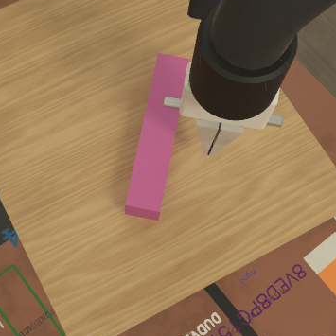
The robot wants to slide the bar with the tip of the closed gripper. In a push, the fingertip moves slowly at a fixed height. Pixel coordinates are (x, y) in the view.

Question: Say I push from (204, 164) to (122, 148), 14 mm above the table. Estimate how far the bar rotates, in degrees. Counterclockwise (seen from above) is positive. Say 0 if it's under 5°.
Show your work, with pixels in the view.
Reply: In the view, it goes mostly left.
The center of mass is at (158, 134).
The push's line passes below the center of mass.
Pushing left, below the center of mass, turns it clockwise.
Answer: -34
